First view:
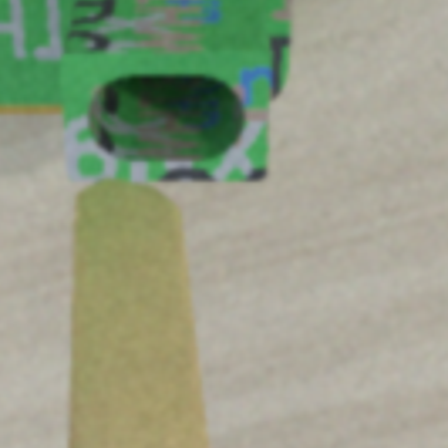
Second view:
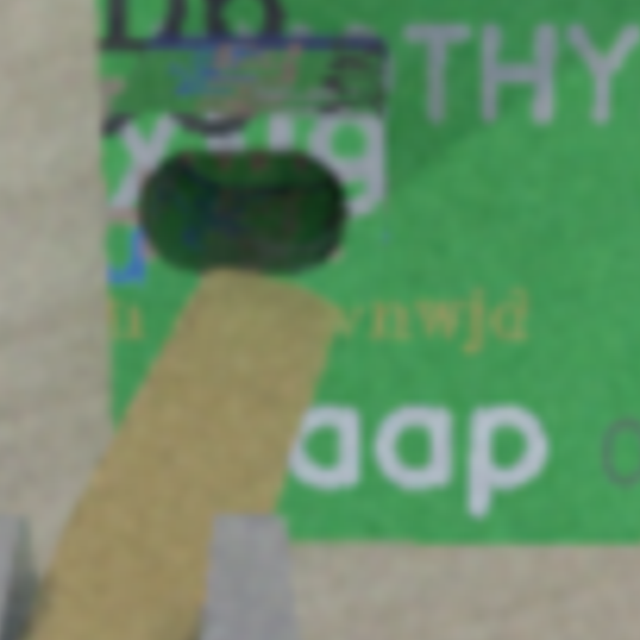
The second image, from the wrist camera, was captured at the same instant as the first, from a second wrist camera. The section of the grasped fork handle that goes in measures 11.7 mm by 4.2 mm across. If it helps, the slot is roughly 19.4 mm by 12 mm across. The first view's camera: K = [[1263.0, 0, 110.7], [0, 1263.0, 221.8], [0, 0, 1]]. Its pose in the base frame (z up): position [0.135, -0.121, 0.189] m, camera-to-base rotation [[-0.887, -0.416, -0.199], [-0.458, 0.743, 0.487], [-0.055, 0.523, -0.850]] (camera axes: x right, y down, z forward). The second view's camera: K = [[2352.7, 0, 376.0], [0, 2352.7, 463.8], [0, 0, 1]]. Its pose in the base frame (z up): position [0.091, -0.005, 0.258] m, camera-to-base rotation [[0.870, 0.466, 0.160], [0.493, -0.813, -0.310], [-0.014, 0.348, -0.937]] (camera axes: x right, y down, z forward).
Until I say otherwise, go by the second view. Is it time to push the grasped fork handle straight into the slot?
Not yet. Swing the grasped fork handle's tail end 4 degrees right, pivoting on its leading end. Twist it 15 degrees counterclockwise, as seen from its tail end. Shift the grasped fork handle 0.4 cm left. Then slide it straight in.
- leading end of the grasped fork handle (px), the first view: [127, 190]
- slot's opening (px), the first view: [166, 119]
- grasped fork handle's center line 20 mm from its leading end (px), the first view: [132, 297]
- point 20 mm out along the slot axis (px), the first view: [162, 202]
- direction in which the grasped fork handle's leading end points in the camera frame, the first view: [-0.01, -0.53, 0.85]
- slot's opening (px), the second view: [243, 212]
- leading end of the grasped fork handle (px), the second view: [273, 294]
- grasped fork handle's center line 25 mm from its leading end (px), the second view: [230, 388]
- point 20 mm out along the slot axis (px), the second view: [227, 272]
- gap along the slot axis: 2.1 cm
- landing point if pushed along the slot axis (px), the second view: [285, 230]
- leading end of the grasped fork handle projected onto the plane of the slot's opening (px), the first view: [134, 106]
